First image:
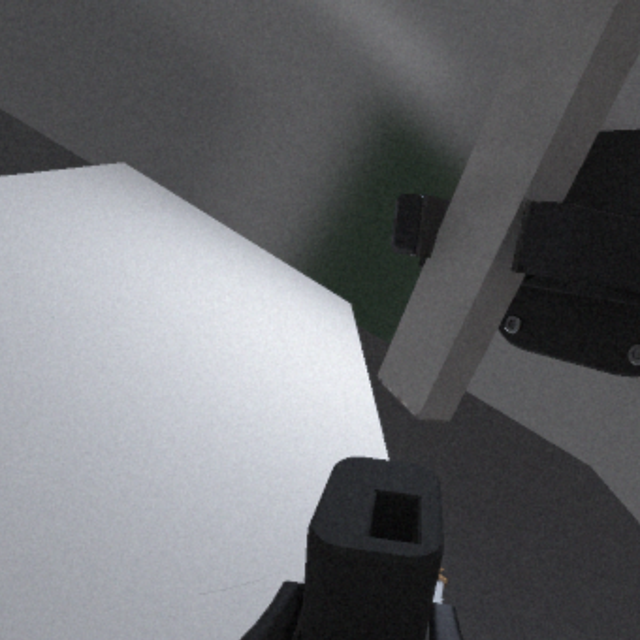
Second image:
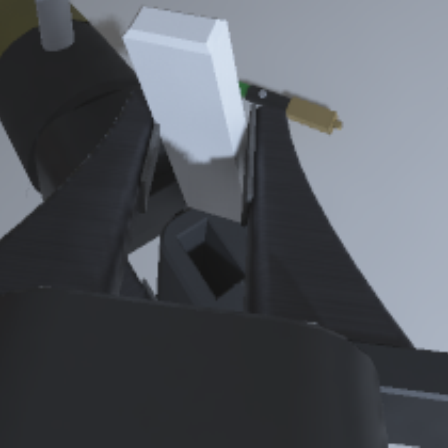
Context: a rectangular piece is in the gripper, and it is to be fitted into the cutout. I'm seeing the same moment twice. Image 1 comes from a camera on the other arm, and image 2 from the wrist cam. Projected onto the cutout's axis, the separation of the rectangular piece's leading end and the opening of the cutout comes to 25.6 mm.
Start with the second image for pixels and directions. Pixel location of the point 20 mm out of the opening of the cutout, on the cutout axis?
(218, 213)
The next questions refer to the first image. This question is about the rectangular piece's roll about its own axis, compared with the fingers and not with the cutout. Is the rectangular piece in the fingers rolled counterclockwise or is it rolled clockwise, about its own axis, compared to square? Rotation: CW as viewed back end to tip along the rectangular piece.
Clockwise
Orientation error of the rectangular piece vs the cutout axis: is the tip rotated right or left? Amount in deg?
16° left
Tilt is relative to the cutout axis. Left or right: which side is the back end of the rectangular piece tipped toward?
Right
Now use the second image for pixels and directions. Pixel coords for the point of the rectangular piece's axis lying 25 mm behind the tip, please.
(209, 153)
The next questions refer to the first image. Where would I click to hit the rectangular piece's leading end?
(409, 402)
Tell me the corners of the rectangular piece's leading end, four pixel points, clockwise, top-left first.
(382, 384), (403, 388), (439, 422), (417, 418)
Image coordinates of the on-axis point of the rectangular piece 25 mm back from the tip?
(466, 281)
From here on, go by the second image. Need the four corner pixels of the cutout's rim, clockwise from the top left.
(178, 237), (207, 219), (246, 274), (216, 296)
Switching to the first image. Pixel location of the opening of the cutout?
(395, 514)
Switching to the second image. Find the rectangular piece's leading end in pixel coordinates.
(224, 202)
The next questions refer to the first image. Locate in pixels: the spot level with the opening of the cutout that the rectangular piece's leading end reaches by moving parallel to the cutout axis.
(393, 511)
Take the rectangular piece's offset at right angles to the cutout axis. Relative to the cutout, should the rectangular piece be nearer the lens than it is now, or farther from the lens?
Nearer
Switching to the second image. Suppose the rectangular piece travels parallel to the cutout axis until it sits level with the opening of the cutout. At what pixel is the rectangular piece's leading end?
(215, 257)
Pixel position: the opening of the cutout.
(211, 255)
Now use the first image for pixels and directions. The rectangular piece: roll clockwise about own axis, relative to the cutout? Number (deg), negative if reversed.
-34
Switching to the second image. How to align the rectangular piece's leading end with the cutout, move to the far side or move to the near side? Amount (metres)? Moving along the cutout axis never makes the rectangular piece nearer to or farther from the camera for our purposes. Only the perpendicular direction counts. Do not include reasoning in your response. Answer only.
0.000 m
